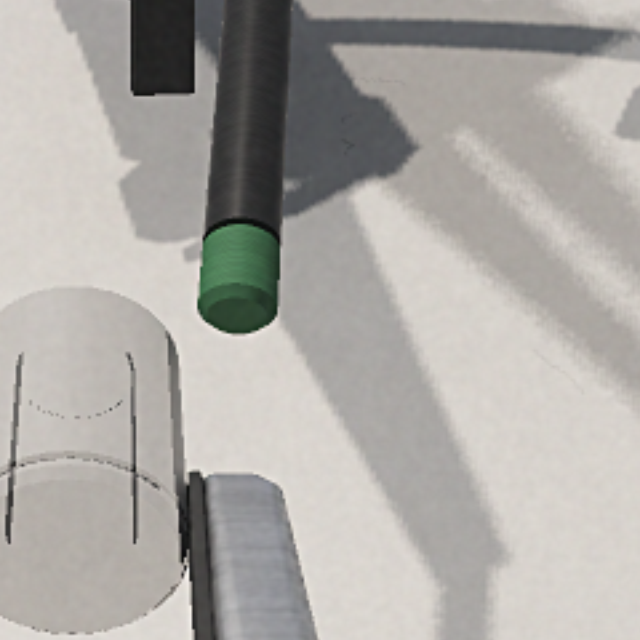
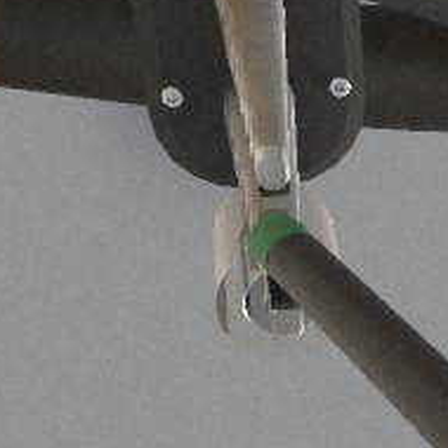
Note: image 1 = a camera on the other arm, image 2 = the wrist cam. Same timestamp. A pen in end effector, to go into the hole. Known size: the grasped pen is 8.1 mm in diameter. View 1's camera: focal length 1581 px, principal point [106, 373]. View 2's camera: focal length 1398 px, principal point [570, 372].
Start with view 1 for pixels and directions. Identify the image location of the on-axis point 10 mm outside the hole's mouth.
[76, 308]

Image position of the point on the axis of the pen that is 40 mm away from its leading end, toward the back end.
[255, 39]

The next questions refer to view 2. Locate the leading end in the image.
[274, 238]

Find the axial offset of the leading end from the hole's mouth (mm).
9.1 mm

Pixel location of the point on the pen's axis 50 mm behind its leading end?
[414, 376]

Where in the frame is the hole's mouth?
[282, 303]

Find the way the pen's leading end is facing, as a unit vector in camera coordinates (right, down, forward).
[-0.49, -0.39, 0.78]

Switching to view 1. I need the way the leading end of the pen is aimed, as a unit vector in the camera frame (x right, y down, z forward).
[-0.10, 0.81, -0.58]

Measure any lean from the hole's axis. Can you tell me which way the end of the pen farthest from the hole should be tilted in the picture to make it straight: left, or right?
Left

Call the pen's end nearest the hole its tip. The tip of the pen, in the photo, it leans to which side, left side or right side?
left

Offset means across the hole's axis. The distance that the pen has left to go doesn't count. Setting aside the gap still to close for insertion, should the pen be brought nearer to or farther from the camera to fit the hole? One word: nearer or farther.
nearer

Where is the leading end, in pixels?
[236, 316]

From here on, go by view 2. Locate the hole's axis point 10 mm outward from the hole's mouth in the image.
[286, 336]

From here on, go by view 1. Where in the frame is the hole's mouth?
[75, 370]

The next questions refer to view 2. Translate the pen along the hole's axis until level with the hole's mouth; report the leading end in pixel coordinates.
[270, 210]

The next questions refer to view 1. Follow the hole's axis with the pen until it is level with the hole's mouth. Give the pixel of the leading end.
[242, 373]

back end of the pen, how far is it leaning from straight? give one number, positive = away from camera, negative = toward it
-15°

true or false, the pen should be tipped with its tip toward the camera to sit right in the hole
true

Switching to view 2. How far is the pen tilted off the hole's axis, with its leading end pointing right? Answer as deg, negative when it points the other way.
-16
